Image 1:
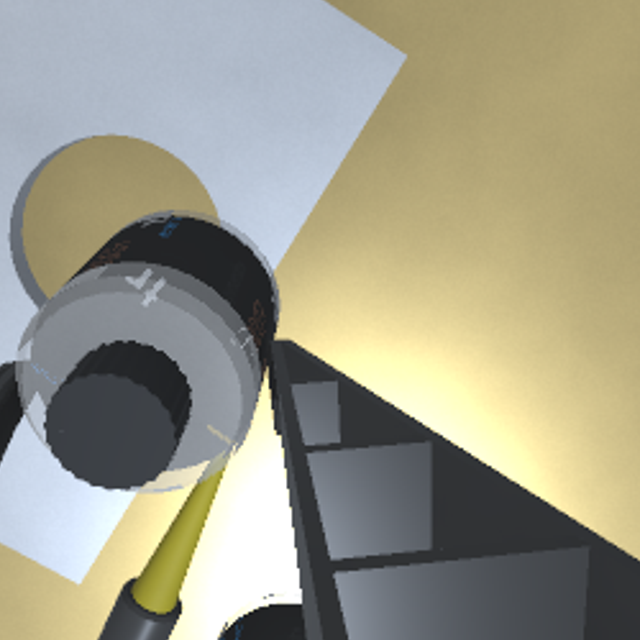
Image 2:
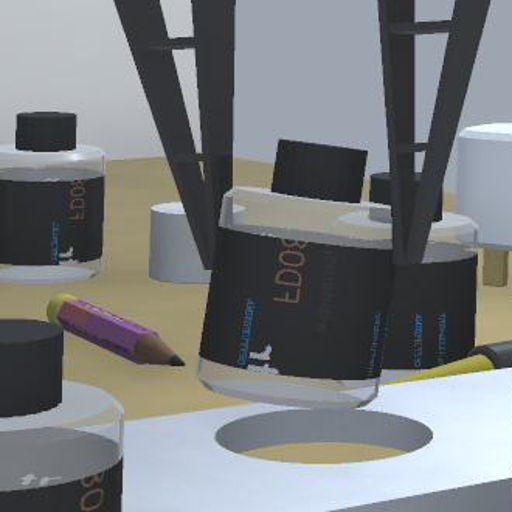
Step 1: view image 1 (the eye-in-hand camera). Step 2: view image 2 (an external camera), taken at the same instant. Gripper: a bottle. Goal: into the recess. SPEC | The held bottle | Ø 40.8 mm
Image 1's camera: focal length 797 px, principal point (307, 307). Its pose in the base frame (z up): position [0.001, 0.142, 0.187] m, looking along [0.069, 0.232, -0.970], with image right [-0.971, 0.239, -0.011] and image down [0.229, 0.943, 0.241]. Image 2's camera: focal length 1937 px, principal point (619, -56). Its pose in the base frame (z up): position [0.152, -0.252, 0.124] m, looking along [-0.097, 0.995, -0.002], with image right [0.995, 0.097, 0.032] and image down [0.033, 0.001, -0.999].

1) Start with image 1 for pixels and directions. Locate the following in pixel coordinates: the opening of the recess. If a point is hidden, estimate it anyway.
(116, 244)
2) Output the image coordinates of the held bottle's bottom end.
(187, 298)
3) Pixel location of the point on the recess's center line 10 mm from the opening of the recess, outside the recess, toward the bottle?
(104, 252)
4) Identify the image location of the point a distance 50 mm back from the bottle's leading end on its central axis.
(121, 413)
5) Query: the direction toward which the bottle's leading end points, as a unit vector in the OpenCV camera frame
[0.07, -0.37, 0.93]
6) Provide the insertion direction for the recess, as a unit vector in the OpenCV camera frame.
[0.01, -0.24, 0.97]
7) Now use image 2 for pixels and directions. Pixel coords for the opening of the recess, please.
(324, 434)
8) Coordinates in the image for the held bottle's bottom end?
(286, 393)
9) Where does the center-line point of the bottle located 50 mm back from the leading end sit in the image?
(319, 172)
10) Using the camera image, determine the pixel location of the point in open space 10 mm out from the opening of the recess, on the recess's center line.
(326, 388)
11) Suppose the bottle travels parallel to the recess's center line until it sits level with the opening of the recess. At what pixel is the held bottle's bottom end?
(285, 414)
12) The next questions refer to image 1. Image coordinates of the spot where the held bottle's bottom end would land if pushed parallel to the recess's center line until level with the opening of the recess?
(190, 294)
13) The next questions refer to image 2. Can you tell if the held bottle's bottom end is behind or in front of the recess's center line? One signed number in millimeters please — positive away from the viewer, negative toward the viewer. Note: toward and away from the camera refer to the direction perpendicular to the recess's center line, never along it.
+17
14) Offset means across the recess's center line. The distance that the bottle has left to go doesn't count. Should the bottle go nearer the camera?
Yes
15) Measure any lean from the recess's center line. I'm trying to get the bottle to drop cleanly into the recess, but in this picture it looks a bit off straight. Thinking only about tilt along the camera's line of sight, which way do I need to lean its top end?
Toward the camera
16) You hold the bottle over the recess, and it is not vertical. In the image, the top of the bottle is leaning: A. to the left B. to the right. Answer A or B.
B
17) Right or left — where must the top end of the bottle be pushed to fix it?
It must be pushed to the left.
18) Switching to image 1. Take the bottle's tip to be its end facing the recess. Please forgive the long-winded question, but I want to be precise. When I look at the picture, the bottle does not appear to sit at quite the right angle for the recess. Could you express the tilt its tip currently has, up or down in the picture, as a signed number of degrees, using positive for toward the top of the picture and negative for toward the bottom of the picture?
+8°
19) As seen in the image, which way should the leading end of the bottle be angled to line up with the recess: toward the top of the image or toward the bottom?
bottom
